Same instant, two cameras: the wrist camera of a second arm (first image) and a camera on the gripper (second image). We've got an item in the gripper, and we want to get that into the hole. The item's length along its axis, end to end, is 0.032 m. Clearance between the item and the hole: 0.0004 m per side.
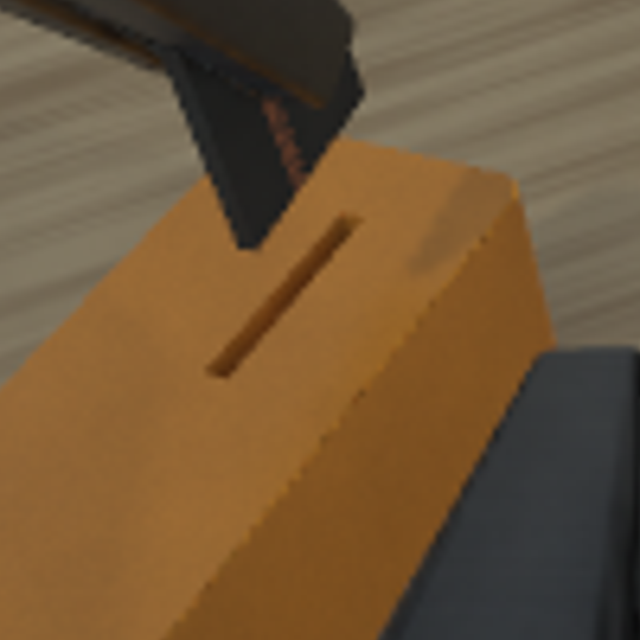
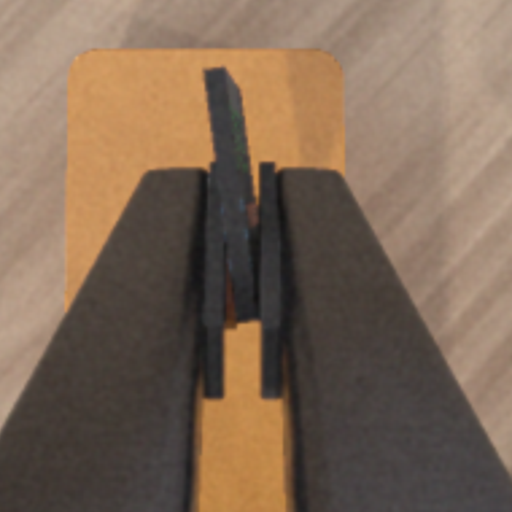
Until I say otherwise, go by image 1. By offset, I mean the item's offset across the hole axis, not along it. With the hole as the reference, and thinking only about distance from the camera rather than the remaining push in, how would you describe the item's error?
Further from the camera than the target

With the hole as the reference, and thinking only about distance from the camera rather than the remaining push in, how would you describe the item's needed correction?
Closer to the camera

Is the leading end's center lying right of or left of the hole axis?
Right

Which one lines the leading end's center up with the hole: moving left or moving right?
Left

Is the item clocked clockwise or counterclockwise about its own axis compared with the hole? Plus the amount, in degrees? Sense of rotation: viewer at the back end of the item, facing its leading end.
Counterclockwise, 8 deg

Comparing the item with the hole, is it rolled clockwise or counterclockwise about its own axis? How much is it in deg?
Counterclockwise, 8 deg

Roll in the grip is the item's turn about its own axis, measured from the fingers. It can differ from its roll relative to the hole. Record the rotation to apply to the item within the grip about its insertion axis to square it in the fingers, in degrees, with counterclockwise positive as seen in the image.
-8°

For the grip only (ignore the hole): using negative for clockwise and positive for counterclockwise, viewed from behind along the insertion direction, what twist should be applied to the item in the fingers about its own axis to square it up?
-8°

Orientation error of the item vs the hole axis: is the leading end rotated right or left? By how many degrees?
Right, 2 deg

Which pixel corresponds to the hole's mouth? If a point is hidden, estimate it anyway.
(287, 292)

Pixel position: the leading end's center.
(305, 171)

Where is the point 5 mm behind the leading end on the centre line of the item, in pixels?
(290, 130)

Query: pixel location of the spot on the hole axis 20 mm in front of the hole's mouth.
(234, 137)

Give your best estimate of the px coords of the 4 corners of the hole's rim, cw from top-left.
(342, 212), (365, 217), (227, 379), (203, 372)

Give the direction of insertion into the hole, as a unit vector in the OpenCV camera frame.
[0.13, 0.76, 0.64]

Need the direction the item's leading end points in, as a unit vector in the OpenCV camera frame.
[0.17, 0.76, 0.62]

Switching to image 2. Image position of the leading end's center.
(246, 192)

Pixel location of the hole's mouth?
(225, 231)

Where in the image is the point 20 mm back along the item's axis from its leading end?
(237, 193)

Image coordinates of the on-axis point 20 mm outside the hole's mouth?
(223, 236)

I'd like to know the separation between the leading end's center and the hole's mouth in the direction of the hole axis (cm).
1.25 cm

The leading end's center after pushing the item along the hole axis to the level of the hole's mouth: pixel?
(245, 191)

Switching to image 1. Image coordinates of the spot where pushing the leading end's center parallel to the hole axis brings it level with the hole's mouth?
(335, 266)
